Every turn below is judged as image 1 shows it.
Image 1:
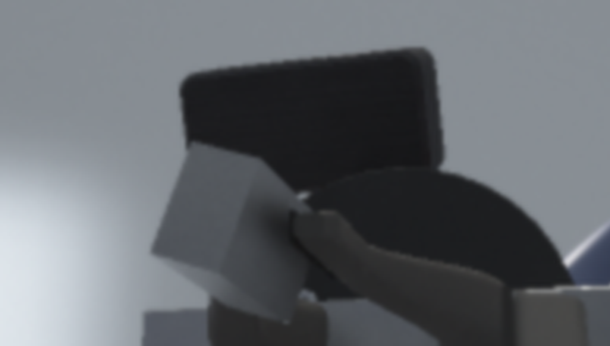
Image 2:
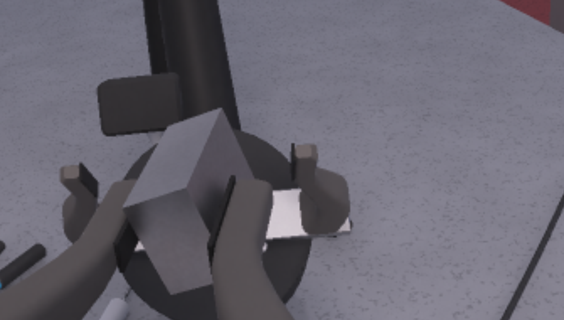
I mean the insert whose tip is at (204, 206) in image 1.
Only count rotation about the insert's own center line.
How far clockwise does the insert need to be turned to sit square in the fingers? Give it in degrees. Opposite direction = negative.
-19

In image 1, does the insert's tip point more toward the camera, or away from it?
toward
